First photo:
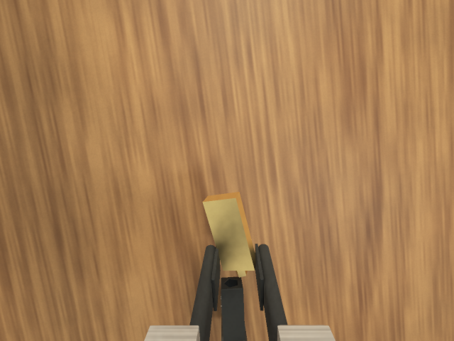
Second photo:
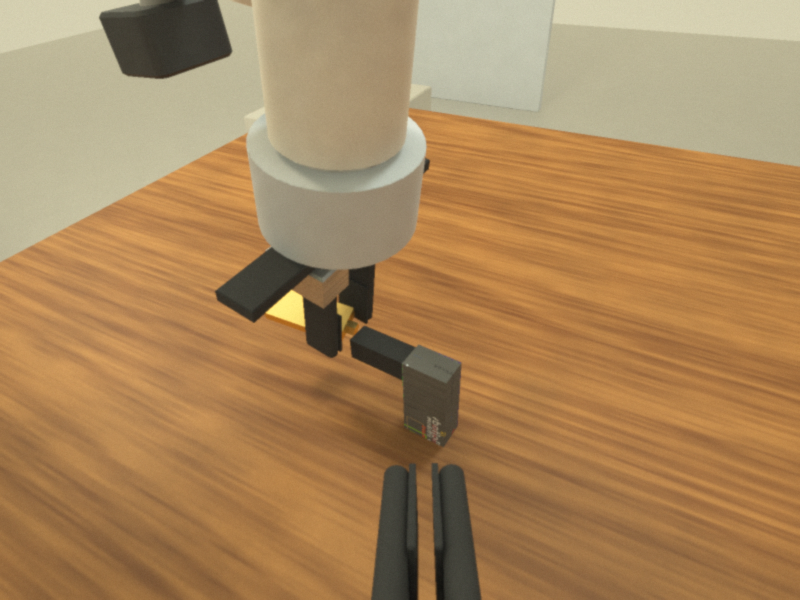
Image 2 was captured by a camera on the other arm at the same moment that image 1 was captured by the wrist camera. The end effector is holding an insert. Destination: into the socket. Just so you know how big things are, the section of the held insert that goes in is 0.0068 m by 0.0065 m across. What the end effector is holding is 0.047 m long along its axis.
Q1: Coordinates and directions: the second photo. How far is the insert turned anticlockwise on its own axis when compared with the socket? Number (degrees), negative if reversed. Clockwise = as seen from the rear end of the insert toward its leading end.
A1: -20
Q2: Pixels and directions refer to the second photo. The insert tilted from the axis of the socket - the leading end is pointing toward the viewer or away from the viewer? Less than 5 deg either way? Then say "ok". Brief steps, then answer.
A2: Leading end at [356, 329]
30 mm back along its center line: [303, 311]
If it were straight, that would be at [310, 309]
The difference has a component of 8.0 px toward the viewer
At about 1.1 px/mm, that's 8.0 / 1.1 = 7.3 mm
Its rear end leans asin(7.3 / 30) = 14° that way, so its leading end points away from the viewer
=> Away
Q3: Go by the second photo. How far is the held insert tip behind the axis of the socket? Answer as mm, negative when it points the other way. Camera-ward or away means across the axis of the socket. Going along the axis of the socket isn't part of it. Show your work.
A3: The second photo: leading end at [356, 329], socket at [357, 340]
The first photo: leading end at [242, 273], socket at [231, 282]
Let g be the gap along the axis, d the offset away from the second photo's camera, and s the offset downward in the second photo
s ≈ -4.9 mm
In the second photo it looks 2.7 mm out along the axis: 0.88 g - 0.47 d - 0.01 s = 2.7
In the first photo it looks 4.4 mm out along the axis: 0.84 g + 0.43 d + 0.33 s = 4.4
Solving: g = 5.1 mm, d = 4.0 mm
=> 4.0
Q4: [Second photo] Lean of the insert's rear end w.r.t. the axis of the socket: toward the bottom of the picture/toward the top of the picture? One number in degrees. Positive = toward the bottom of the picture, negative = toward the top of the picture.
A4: 4
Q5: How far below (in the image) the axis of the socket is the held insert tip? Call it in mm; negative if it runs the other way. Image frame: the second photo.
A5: -4.9
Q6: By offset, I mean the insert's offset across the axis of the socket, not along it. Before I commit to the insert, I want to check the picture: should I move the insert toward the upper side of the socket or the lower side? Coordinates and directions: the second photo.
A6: Move it toward the lower side in the picture.
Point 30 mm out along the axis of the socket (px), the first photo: [229, 231]
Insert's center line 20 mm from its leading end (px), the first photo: [233, 242]
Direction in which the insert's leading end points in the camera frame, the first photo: [0.25, 0.94, 0.24]
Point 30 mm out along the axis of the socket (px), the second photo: [310, 320]
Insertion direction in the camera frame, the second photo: [0.84, 0.31, -0.44]
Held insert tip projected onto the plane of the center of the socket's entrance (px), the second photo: [364, 333]
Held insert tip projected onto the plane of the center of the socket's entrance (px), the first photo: [242, 281]
